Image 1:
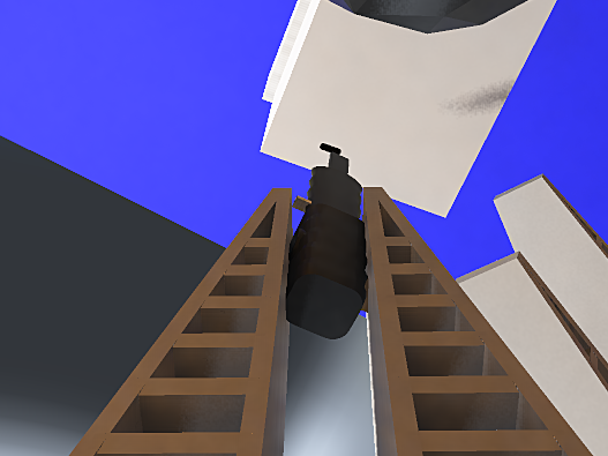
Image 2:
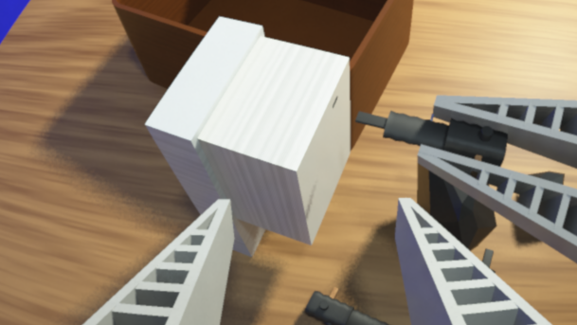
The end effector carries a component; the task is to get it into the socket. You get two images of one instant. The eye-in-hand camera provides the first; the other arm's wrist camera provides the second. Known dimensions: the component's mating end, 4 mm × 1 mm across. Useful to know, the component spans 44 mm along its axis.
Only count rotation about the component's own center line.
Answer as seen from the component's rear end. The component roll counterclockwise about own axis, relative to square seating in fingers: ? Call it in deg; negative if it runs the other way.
-25
